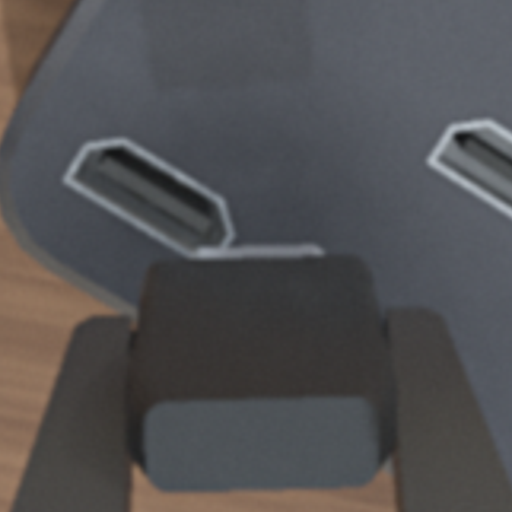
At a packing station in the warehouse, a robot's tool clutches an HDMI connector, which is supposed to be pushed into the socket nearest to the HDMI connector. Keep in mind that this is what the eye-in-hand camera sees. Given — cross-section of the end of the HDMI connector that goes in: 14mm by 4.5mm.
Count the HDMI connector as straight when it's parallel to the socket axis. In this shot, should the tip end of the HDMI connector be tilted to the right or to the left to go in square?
It should be tilted to the left.
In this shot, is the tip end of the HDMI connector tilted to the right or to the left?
It's tilted to the right.
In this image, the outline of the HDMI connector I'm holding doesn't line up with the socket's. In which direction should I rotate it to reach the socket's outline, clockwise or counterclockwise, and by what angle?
Clockwise, 34°.
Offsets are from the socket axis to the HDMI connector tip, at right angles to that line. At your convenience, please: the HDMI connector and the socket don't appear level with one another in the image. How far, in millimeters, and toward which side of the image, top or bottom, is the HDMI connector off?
Toward the bottom, 4.2 mm
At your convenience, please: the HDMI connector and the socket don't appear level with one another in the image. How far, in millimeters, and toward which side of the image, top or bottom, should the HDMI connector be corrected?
Toward the top, 4.2 mm
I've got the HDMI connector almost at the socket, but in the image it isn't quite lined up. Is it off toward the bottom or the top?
bottom
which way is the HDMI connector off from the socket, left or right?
right
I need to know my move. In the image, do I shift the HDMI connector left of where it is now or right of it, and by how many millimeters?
Left of it, 8.7 mm
